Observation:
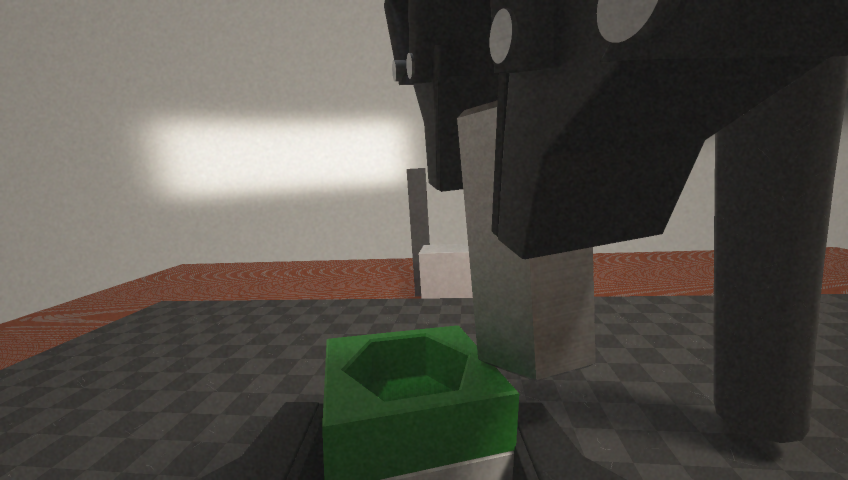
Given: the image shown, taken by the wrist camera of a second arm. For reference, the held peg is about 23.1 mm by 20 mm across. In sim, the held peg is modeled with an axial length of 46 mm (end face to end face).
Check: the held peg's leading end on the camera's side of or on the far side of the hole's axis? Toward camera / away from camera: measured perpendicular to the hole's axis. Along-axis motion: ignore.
Far side
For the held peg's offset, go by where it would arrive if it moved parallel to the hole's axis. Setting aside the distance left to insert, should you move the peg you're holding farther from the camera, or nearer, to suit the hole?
Nearer
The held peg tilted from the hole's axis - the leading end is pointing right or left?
Right
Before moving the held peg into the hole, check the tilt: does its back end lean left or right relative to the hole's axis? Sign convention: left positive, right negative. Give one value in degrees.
7
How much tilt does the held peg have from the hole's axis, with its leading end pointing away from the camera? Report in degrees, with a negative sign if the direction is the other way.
1
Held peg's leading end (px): x=532, y=351
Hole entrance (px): x=409, y=360
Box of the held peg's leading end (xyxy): [485, 329, 585, 379]
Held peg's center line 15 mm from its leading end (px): x=528, y=277
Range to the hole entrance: 6.7 cm
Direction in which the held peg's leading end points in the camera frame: [0.11, 0.98, 0.16]
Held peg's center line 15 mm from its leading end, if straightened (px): x=538, y=276
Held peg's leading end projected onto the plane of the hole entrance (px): x=532, y=357
